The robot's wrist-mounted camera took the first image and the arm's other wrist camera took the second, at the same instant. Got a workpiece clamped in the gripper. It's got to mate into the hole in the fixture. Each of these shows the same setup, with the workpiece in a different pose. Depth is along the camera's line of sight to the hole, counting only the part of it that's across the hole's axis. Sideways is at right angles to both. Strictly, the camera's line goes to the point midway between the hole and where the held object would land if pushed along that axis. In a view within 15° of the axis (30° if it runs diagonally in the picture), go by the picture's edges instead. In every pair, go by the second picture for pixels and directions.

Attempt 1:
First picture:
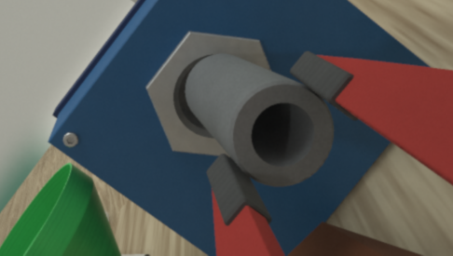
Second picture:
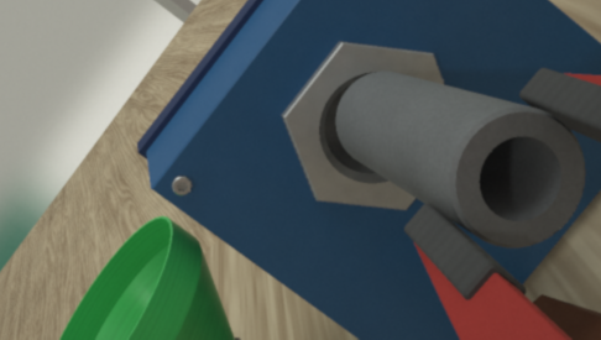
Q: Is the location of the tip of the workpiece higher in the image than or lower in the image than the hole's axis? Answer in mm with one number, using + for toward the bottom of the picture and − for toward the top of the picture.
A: -2.8

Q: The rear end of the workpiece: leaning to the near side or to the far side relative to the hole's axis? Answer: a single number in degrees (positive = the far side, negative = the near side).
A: 1

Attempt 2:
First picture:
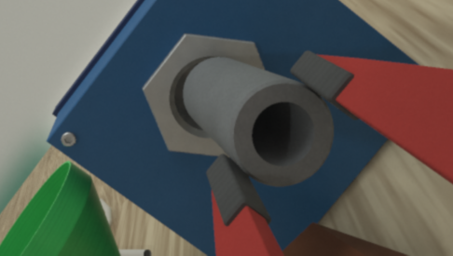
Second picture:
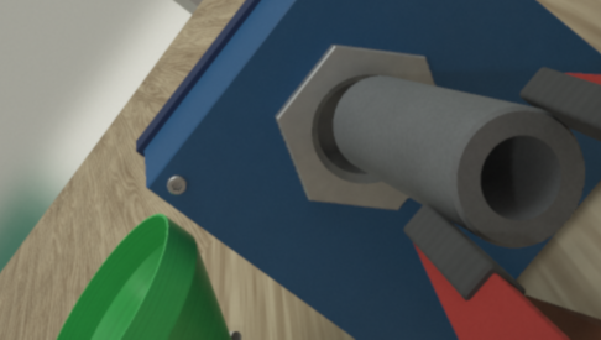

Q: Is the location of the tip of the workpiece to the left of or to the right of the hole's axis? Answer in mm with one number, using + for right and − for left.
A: 1.9

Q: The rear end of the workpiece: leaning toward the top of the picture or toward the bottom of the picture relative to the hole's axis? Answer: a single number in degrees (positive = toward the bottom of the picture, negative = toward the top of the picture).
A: -4

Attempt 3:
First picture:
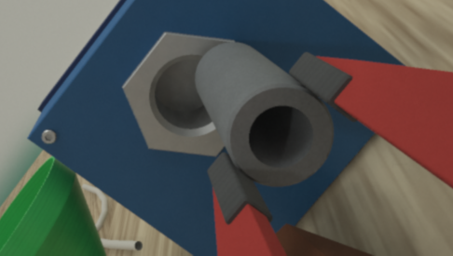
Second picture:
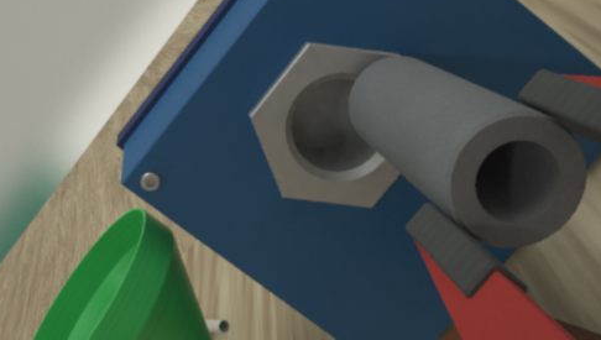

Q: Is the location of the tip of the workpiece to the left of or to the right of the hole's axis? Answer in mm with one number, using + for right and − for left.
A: 12.6

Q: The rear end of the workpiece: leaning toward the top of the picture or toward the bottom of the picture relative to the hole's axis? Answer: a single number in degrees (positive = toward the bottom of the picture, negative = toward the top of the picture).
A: 0

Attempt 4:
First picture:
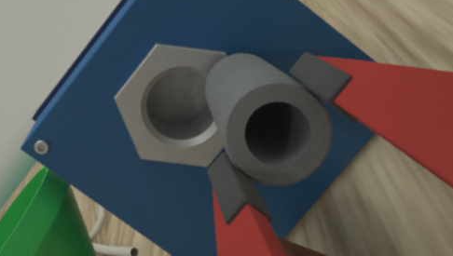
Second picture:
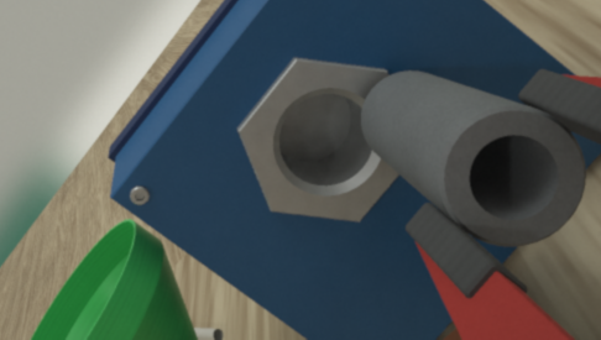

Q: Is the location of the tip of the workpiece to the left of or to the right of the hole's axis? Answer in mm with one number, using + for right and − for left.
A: 18.8

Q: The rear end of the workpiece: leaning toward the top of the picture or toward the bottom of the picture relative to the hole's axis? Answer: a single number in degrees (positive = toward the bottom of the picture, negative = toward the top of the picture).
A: -5

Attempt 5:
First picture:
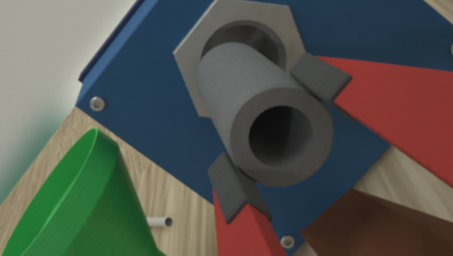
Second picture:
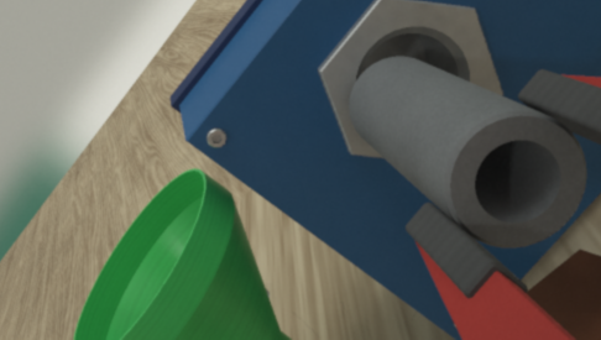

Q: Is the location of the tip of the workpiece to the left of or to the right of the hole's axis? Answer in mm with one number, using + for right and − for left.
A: -3.7

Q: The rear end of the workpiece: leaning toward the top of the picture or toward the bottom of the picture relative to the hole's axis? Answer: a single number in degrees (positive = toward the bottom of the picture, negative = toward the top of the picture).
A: -1
